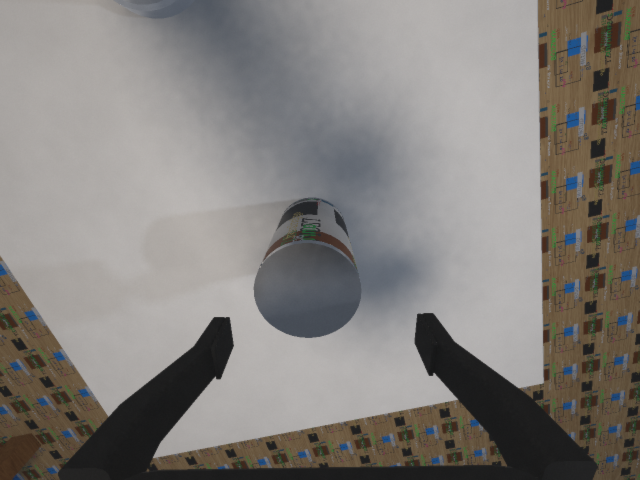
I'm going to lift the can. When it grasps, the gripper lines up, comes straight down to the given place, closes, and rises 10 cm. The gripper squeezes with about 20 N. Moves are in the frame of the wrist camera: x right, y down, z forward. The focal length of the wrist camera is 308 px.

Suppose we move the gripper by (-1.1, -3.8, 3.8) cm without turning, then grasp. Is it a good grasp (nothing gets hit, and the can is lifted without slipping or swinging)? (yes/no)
yes

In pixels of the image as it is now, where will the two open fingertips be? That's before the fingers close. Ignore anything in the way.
(231, 259) and (381, 256)
